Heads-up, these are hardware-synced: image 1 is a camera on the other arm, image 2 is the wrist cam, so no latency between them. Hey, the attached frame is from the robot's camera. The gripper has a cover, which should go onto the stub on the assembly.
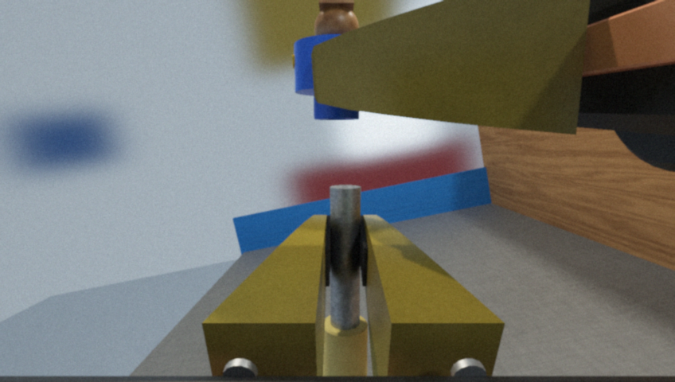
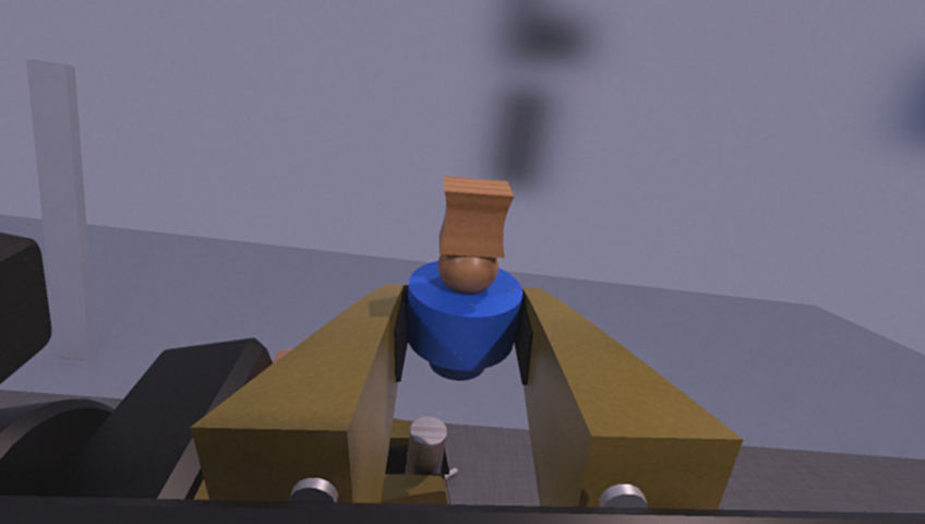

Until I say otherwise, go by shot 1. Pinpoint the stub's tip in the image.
[345, 186]
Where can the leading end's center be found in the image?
[336, 119]
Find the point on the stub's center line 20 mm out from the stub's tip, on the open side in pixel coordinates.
[345, 122]
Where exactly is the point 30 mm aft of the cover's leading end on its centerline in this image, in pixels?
[336, 19]
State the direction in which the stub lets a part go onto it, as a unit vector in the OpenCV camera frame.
[0.00, 0.99, 0.14]
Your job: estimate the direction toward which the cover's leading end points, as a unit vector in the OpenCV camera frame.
[0.00, 0.98, 0.18]
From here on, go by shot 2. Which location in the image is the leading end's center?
[457, 361]
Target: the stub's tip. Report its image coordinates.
[428, 430]
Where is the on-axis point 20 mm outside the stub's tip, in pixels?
[437, 371]
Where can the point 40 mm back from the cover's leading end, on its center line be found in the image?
[474, 212]
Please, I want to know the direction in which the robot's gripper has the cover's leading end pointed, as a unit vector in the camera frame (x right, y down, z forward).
[-0.10, 0.89, 0.45]
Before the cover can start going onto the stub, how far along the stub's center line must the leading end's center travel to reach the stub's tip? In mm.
21 mm
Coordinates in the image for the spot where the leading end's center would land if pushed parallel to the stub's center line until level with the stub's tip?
[446, 423]
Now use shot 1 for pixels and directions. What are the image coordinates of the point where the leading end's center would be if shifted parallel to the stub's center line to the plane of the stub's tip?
[336, 185]
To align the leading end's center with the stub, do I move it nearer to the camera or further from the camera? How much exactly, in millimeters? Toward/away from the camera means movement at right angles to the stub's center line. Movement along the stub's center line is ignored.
Nearer, 5 mm
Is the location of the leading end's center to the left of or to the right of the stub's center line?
Left
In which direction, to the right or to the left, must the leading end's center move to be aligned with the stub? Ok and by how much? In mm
Right, 3 mm
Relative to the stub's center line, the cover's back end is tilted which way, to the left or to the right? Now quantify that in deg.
0°
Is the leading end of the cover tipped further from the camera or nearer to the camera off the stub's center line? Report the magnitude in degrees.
Further, 2°
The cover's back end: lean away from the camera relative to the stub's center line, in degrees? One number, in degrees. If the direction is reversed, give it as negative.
-2
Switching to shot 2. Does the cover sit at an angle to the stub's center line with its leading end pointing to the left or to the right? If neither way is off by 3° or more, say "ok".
ok
